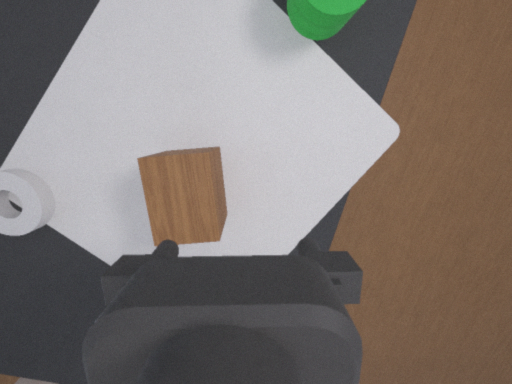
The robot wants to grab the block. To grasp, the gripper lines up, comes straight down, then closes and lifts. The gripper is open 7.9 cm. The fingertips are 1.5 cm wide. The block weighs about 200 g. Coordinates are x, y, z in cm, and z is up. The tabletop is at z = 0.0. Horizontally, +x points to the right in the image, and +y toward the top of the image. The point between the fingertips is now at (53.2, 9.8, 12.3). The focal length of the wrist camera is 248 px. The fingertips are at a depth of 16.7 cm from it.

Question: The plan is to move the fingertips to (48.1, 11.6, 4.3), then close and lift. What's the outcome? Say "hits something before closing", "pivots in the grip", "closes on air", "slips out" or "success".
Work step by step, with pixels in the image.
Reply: Open fingertips: (148, 193) and (230, 192)
Their height above the table: 4.3 cm
Way in: clear.
The fingers overlap it by 3.0 cm from their tips.
Width at the pads: 5.8 cm
Once gripped, the pads press on it head-on.
Weight: about 200 g
Center of mass: (190, 191), 0.3 cm horizontally from the middle of where it's gripped
The pads can hold that.
Answer: success
